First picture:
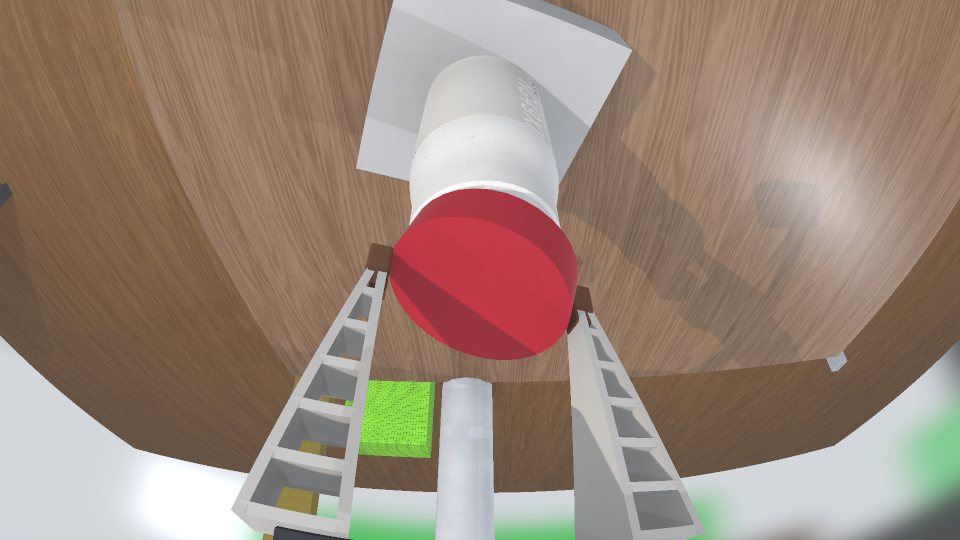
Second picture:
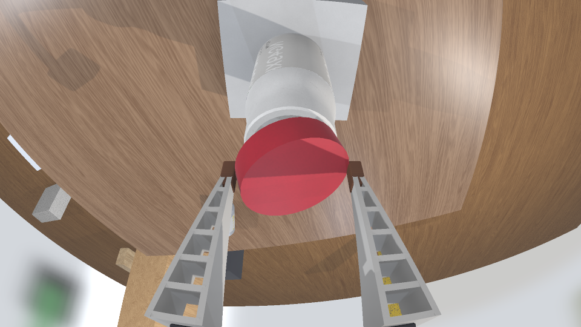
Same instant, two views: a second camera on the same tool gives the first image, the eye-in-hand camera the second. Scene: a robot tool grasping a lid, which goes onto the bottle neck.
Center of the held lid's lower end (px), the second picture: (287, 160)
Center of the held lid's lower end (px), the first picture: (490, 265)
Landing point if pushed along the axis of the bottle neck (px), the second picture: (287, 147)
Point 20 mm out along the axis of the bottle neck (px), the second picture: (290, 173)
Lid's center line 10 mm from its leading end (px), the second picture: (293, 174)
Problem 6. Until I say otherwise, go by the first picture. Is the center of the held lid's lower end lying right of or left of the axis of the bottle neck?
Right
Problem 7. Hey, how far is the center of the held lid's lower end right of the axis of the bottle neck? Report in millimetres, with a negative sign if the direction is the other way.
+2
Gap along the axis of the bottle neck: 10 mm
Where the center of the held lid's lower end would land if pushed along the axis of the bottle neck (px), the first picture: (489, 244)
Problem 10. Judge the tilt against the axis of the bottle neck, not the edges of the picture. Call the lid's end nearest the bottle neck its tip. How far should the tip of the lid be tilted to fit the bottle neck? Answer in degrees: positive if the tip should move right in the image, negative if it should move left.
-17°
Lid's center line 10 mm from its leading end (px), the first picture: (481, 285)
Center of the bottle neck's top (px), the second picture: (290, 146)
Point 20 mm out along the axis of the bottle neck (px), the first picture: (484, 290)
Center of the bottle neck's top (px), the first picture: (484, 245)
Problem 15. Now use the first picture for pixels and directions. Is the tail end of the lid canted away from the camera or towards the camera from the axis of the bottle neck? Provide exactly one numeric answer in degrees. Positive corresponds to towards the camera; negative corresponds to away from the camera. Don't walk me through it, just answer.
+7
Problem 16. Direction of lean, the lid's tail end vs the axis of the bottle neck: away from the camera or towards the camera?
Towards
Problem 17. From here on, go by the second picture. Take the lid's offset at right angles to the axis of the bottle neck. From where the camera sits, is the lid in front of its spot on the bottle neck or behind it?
behind
